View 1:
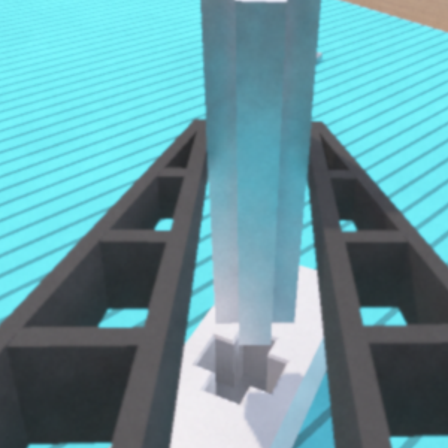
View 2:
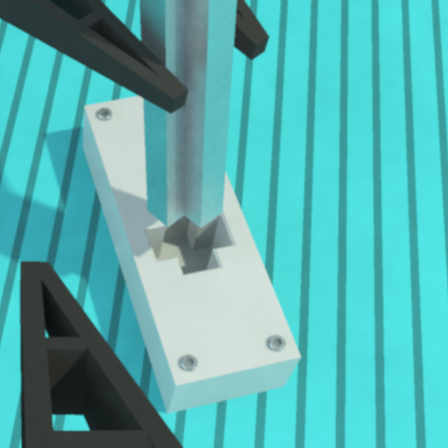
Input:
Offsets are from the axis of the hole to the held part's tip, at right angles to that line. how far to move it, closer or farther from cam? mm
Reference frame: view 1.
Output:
farther, 1.6 mm
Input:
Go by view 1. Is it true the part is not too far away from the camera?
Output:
Yes
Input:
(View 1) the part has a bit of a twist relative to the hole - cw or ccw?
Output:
ccw
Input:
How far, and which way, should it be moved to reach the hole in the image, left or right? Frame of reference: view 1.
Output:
4.1 mm left
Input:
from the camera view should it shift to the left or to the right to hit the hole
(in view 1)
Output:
to the left
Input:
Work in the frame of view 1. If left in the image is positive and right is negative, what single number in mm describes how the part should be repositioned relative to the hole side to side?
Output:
+4.1 mm
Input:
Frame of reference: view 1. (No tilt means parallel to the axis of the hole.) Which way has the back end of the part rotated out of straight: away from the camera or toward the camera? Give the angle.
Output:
Toward the camera, 8.9°
